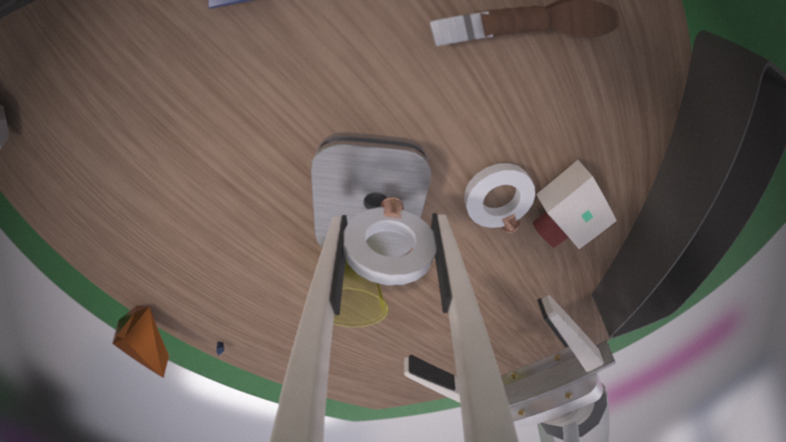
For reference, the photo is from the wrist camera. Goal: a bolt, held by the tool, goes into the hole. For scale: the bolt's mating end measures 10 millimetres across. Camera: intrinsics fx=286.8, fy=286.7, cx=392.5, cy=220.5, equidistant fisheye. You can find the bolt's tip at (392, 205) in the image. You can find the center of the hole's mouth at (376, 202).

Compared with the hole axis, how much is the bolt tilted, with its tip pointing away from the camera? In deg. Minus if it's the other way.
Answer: 1
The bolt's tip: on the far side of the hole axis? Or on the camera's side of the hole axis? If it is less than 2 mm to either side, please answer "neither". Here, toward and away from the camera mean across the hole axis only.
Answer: neither
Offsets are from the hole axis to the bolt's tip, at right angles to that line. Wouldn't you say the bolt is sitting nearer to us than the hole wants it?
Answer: No
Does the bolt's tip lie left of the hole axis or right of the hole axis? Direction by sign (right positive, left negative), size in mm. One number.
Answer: 7.0
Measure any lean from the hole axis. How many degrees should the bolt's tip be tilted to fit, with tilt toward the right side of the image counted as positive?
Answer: -3°
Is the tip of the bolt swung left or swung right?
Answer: It's swung right.
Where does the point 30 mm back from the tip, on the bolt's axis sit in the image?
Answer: (388, 258)
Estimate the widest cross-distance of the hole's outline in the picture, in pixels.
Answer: 25 px
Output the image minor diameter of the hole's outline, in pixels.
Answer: 20 px
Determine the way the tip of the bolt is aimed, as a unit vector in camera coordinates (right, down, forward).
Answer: [0.04, -0.66, 0.75]
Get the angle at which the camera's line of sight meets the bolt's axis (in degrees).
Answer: 39 deg
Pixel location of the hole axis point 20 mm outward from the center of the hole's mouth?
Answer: (374, 235)
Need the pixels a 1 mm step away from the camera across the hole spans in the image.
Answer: 1.8
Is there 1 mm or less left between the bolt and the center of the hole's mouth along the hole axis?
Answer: Yes
